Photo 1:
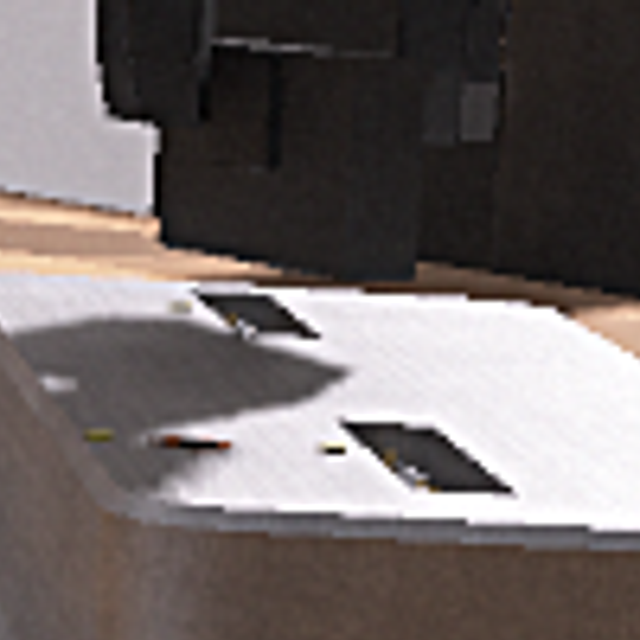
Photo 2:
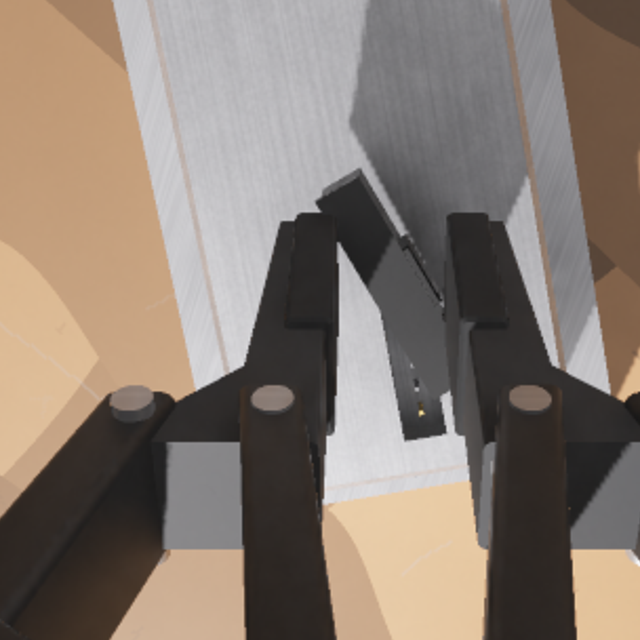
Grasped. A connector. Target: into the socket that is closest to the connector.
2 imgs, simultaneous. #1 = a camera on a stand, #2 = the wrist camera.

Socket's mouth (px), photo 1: (253, 313)
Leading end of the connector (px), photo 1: (282, 264)
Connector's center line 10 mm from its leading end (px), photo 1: (288, 138)
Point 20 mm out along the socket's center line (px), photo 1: (270, 71)
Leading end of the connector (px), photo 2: (393, 265)
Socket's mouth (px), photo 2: (408, 343)
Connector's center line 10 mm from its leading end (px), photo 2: (395, 279)
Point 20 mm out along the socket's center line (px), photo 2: (411, 377)
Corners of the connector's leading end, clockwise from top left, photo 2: (323, 188), (360, 167), (462, 340), (426, 360)
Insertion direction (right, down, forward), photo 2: [0.02, -0.16, 0.99]
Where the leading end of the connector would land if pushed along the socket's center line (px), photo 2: (393, 259)
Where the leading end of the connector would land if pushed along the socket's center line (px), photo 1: (277, 333)
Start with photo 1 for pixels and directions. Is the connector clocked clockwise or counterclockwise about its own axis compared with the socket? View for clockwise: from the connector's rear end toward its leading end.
Counterclockwise
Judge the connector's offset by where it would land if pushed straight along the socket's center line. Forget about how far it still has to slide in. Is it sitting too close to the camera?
Yes
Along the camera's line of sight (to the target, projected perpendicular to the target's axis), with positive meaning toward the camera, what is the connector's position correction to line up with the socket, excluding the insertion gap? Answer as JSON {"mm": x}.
{"mm": -14.2}
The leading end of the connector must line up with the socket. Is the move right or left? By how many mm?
Left, 2.1 mm
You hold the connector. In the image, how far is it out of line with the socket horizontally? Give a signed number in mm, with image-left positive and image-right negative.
-2.1 mm
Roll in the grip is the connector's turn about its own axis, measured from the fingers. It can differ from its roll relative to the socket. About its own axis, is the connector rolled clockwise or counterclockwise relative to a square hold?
Counterclockwise
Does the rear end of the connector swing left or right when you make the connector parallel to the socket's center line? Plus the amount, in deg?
Right, 1°
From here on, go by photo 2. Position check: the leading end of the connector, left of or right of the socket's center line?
Left
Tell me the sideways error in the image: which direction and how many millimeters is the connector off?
Left, 2.5 mm
